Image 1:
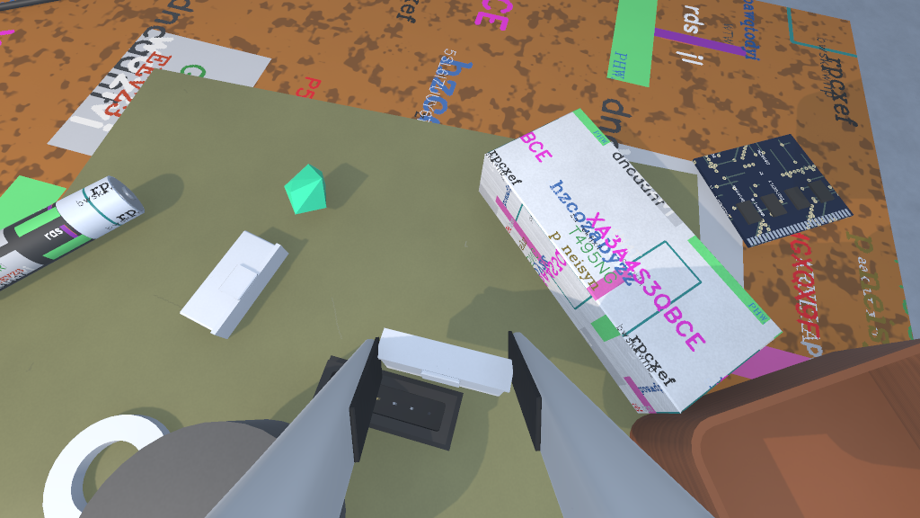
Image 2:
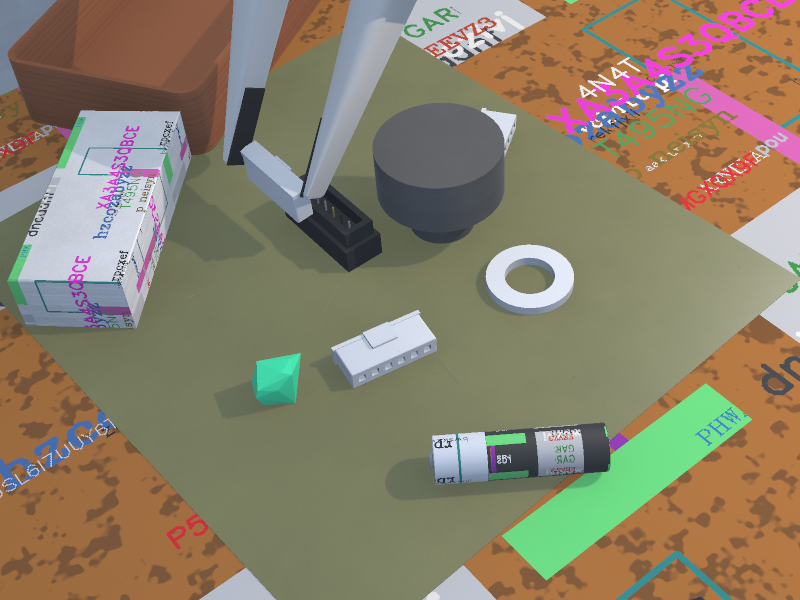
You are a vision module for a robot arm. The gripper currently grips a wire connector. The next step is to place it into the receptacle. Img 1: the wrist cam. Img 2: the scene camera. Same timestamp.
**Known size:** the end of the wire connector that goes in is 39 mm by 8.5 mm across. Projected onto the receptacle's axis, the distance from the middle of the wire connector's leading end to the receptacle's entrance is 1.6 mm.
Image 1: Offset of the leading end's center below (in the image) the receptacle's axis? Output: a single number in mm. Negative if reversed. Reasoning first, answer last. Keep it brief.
Leading end at (445, 369), receptacle at (384, 400)
Gap along the axis ≈ 1.6 mm
Pushed straight in, it lands at (445, 369)
Its miss has a component of 31.4 px up in the image
Scale that way ≈ 3.18 px/mm
Offset = 31.4 / 3.18 = 9.9 mm
So: -9.9
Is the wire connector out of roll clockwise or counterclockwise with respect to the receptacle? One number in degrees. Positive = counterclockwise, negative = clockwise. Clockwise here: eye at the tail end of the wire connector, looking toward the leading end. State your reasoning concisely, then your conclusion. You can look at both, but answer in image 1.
Across its leading end, its midline runs from (389, 354) to (502, 383)
Matched to the receptacle, that would run from (390, 353) to (502, 384)
So it's rolled about 1° counterclockwise
So: 1
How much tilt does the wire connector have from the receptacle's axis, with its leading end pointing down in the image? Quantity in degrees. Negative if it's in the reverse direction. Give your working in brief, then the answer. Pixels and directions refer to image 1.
Leading end at (445, 369)
10 mm back along its center line: (445, 363)
If it were straight, that would be at (445, 365)
The difference has a component of 2.4 px up in the image
At about 3.33 px/mm, that's 2.4 / 3.33 = 0.7 mm
Its tail end leans asin(0.7 / 10) = 4° that way, so its leading end points down in the image
So: 4
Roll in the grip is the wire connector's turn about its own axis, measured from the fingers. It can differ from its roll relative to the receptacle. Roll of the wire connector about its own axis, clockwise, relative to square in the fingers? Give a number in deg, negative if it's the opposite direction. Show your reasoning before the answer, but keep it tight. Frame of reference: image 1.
Across its leading end, its midline runs from (389, 354) to (502, 383)
Square in the fingers, that would run from (386, 372) to (503, 366)
So it's rolled about 17° clockwise
So: 17
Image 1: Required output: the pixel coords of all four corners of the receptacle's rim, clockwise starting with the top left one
(332, 370), (446, 403), (438, 432), (322, 398)
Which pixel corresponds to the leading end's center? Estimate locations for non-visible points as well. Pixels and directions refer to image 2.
(280, 195)
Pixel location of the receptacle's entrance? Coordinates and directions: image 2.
(328, 201)
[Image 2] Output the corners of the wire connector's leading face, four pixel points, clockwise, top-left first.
(247, 178), (262, 169), (313, 213), (298, 223)
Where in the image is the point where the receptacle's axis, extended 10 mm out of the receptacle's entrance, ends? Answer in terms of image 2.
(326, 185)
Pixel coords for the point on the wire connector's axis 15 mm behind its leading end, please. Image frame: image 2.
(274, 172)
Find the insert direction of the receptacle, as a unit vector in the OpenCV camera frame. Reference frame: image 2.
[0.06, 0.68, 0.73]
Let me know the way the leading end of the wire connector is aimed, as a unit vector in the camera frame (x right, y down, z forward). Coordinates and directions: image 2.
[0.09, 0.63, 0.77]
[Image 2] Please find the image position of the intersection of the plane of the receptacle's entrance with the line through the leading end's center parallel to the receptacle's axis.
(280, 198)
